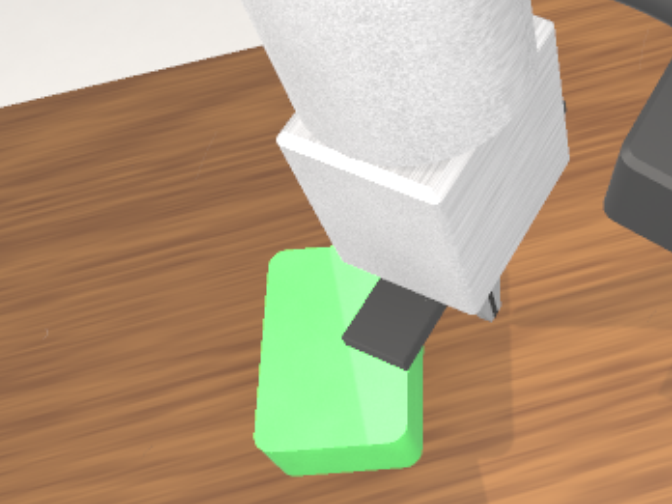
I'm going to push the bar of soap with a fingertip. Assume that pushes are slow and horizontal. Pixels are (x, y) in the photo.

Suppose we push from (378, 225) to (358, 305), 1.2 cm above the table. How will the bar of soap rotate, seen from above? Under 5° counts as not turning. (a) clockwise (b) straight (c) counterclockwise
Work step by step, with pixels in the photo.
In the photo, it goes mostly down.
The center of mass is at (345, 357).
The push's line passes through the center of mass.
Pushing down, through the center of mass, slides it with almost no turn.
Answer: b
